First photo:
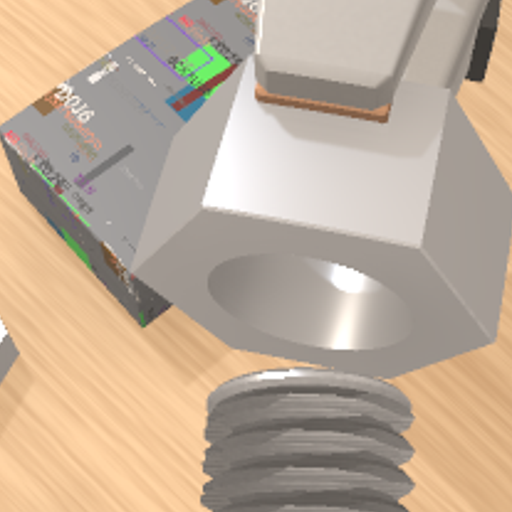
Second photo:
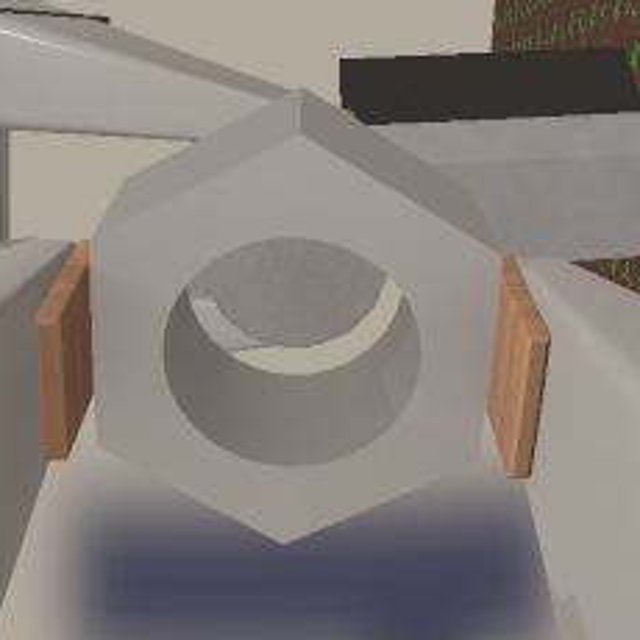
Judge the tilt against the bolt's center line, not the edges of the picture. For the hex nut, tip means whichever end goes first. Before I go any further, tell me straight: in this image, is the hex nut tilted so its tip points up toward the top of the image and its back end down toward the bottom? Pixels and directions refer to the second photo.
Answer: Yes
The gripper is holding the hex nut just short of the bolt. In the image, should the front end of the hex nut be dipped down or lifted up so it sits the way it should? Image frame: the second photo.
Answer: down
